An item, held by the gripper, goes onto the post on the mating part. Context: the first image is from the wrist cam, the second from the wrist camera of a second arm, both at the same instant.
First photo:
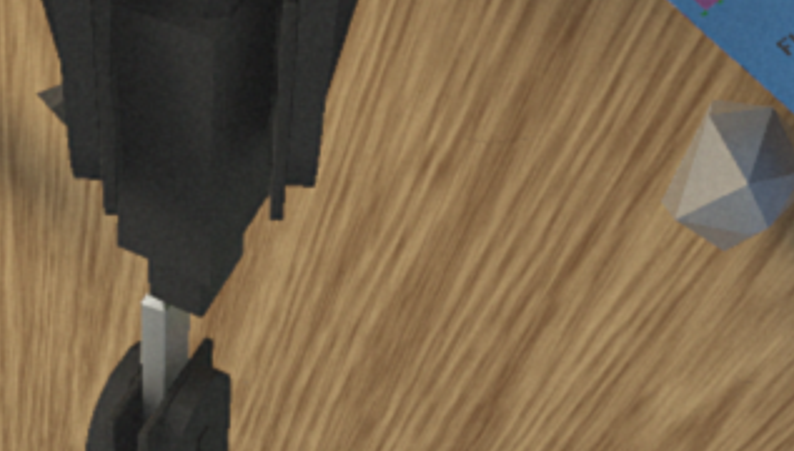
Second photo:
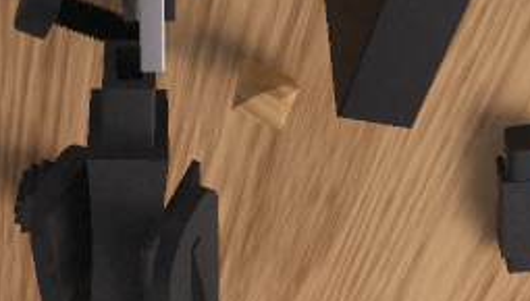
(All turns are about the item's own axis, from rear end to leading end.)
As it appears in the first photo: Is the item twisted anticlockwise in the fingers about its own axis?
no
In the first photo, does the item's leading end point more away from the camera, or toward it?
away
